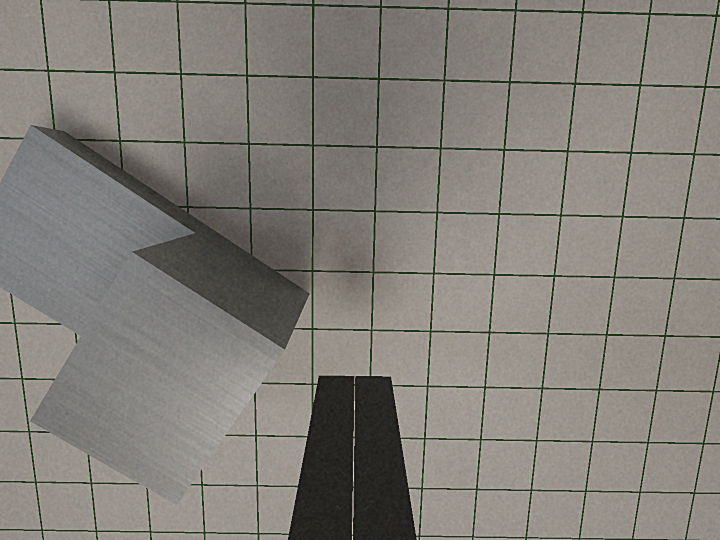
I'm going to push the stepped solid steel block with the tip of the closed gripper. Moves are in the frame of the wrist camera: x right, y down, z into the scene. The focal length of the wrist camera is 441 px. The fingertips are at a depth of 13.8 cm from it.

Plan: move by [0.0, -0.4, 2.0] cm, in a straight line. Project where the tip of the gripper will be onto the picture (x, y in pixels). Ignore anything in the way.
[355, 365]

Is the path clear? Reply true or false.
true
